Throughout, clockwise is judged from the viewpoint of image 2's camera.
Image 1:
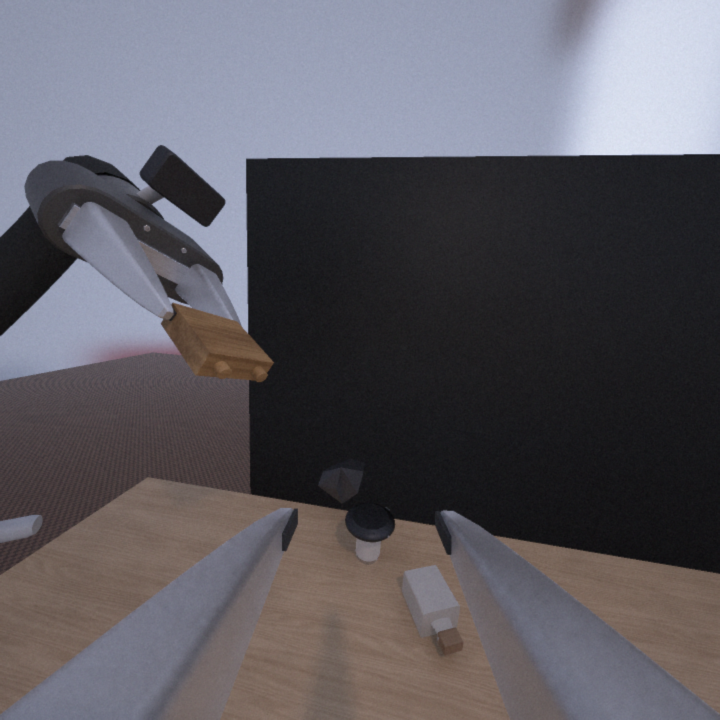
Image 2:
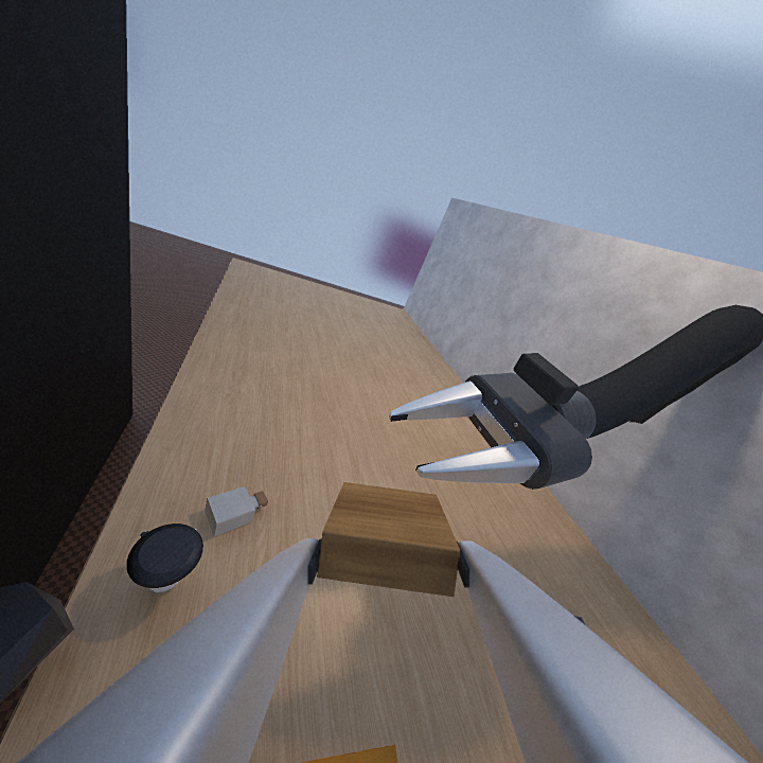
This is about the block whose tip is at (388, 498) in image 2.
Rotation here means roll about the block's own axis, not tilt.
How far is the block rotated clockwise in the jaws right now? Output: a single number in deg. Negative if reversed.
7.0
